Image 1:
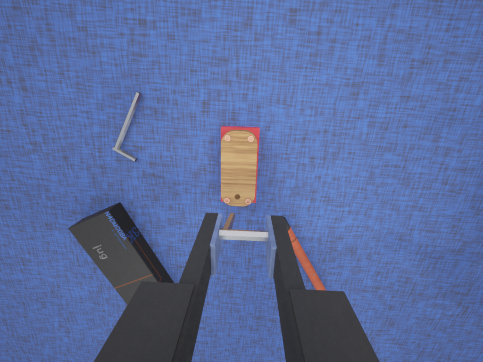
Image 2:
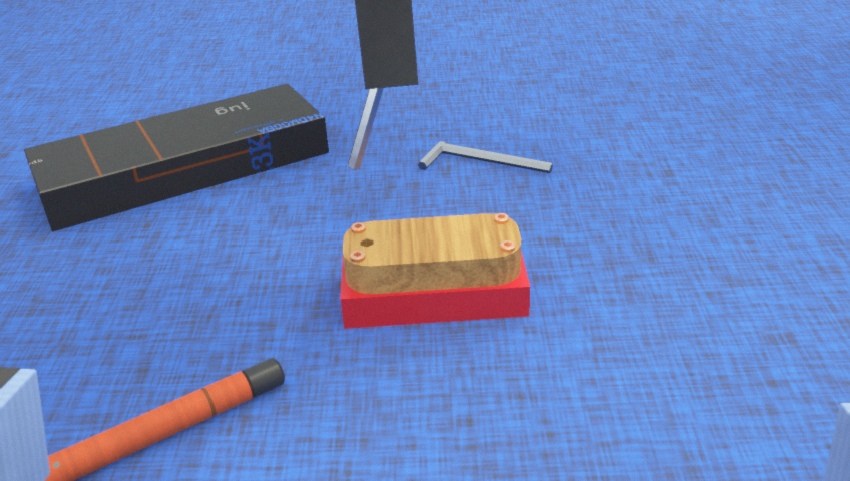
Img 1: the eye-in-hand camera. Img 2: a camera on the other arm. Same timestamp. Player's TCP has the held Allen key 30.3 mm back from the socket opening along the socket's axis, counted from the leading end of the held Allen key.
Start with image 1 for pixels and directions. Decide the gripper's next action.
Tilt the held Allen key's back end 19° farther from the camera, pivoting on its tip. Move the held Allen key 1.7 mm right and 2.2 mm closer to the camera. Then slide it straight in.
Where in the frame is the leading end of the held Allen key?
(232, 215)
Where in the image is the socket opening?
(237, 197)
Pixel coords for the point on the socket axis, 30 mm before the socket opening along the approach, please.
(235, 213)
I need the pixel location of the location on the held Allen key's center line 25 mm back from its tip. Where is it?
(229, 221)
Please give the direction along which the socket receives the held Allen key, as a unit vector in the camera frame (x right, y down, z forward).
[0.04, -0.31, 0.95]
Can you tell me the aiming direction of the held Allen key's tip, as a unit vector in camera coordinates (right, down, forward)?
[0.02, 0.02, 1.00]
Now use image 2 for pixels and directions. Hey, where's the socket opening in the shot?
(366, 242)
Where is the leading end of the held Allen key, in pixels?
(353, 166)
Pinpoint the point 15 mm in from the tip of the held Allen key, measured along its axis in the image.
(364, 128)
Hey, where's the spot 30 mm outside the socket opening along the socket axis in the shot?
(359, 169)
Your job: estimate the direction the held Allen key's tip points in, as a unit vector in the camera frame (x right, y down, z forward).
[-0.28, 0.80, 0.52]
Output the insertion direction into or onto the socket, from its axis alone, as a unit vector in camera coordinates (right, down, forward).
[0.05, 0.83, 0.55]
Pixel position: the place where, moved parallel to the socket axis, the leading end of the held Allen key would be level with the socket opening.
(361, 239)
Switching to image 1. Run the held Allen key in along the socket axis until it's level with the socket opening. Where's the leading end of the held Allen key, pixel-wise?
(235, 199)
